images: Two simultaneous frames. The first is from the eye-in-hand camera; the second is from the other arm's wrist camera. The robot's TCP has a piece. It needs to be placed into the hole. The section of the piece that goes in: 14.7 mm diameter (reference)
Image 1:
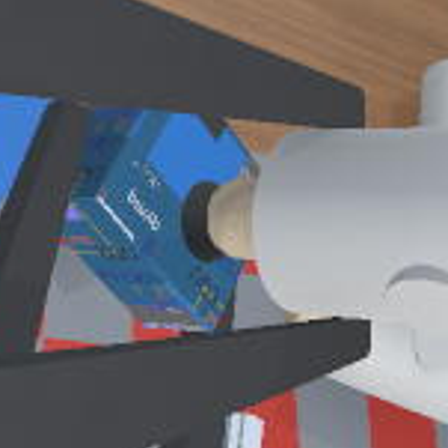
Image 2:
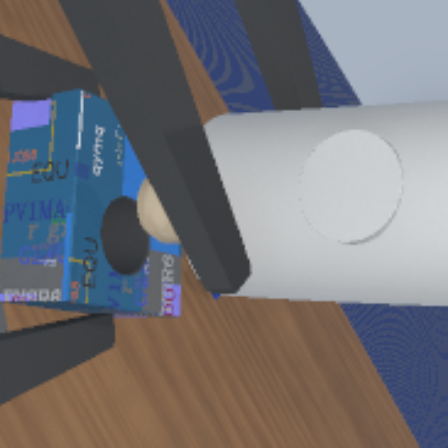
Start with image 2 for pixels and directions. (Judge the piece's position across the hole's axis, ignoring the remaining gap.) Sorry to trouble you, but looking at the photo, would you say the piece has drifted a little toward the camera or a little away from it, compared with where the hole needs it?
toward
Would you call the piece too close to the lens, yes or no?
Yes
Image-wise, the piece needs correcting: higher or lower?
Lower
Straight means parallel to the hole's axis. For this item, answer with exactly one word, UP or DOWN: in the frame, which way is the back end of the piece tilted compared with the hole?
DOWN
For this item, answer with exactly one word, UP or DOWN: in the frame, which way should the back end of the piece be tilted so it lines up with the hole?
UP
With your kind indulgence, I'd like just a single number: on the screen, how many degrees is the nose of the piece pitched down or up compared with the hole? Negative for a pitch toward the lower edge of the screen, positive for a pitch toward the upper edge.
+5°
